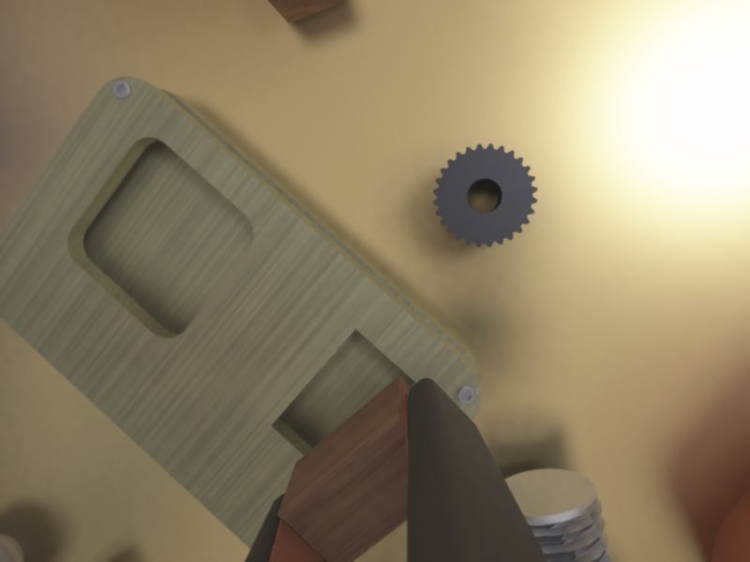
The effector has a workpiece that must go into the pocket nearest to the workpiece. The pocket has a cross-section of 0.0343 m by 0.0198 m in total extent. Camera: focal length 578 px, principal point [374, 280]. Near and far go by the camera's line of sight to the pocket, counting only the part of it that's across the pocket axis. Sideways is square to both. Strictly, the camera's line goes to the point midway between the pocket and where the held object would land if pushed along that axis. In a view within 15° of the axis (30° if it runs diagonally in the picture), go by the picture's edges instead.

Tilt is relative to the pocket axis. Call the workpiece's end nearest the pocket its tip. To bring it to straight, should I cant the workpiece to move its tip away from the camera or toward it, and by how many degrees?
Tip away from the camera, 3°
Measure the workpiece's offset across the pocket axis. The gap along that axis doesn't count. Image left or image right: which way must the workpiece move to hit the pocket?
Image left
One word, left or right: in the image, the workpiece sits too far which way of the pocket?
right
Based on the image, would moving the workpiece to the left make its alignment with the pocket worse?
No
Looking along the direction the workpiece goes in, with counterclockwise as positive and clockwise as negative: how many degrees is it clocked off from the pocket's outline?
-7°
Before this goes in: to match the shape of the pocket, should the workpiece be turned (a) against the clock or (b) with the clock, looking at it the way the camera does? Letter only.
a
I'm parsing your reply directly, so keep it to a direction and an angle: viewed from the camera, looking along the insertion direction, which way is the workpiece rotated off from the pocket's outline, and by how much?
clockwise 7°
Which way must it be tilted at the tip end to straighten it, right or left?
right
